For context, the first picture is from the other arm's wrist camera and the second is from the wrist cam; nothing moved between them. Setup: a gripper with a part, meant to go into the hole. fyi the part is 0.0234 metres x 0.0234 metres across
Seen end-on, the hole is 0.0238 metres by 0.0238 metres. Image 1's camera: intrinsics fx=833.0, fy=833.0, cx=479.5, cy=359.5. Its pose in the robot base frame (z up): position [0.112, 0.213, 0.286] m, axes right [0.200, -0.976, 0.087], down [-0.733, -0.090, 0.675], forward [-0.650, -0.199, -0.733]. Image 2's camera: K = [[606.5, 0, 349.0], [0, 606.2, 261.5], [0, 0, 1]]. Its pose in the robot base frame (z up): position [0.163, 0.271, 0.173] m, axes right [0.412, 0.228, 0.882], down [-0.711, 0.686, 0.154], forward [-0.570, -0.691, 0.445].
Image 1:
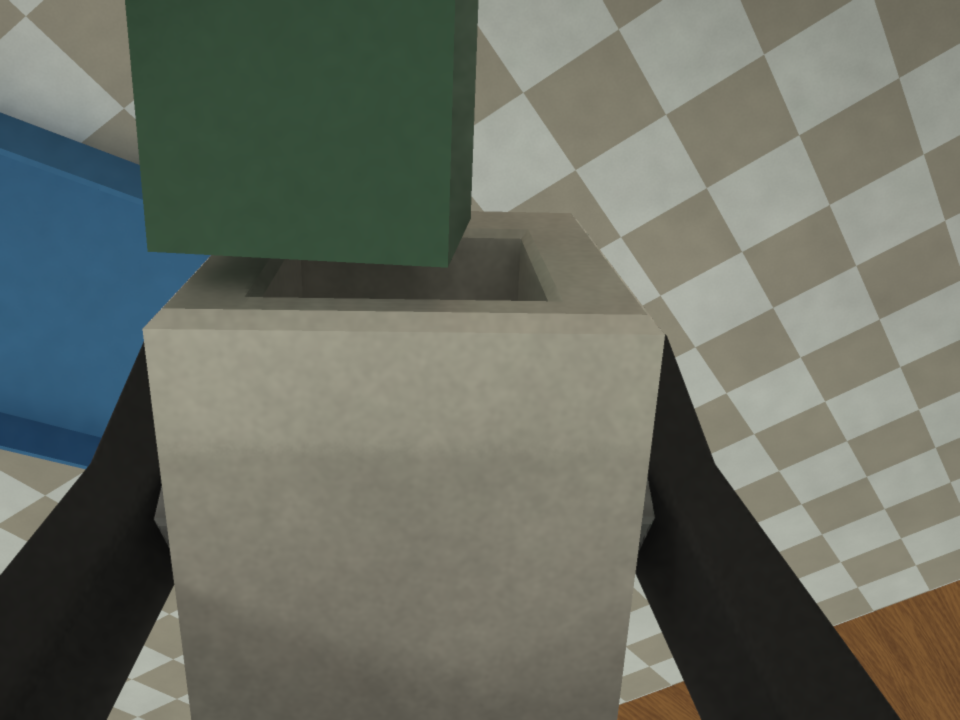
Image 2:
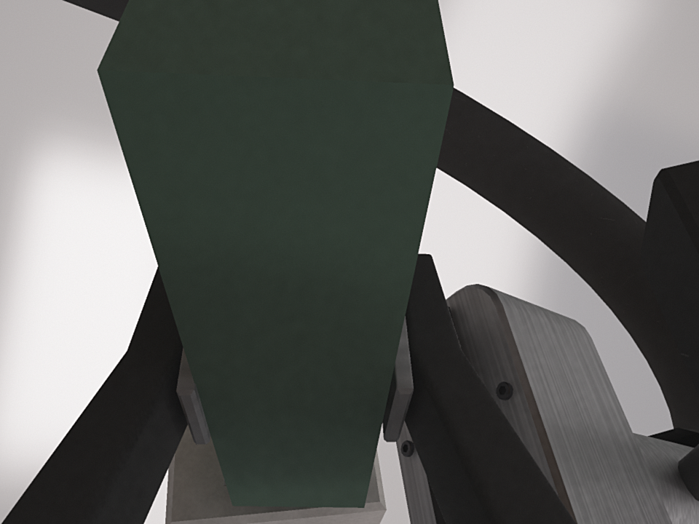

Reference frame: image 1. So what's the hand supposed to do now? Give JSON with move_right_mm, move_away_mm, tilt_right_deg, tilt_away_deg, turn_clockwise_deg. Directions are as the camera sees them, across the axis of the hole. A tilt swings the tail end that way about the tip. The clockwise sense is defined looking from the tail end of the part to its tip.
{"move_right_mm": 7.1, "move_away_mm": 1.6, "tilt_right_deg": -1, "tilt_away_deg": -3, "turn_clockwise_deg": -7}

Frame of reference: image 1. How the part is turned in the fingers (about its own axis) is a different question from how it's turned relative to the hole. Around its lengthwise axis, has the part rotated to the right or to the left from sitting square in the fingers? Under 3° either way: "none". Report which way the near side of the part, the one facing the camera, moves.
none
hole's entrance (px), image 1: (409, 257)
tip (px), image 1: (331, 232)
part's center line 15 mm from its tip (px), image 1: (328, 56)
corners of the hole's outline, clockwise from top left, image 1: (299, 226), (521, 231), (551, 298), (257, 293)
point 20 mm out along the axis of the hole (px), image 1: (409, 29)
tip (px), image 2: (301, 443)
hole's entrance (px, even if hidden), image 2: (288, 416)
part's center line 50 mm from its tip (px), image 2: (297, 285)
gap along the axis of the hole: 2.7 mm
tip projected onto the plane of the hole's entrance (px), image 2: (301, 449)
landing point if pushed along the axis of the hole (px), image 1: (332, 262)

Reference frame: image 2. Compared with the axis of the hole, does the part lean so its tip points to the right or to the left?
right

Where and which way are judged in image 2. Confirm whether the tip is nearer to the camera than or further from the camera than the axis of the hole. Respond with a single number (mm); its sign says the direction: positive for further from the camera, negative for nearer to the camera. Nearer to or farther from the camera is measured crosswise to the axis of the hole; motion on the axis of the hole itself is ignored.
-6.6

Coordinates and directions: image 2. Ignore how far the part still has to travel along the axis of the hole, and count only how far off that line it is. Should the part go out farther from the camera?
Yes
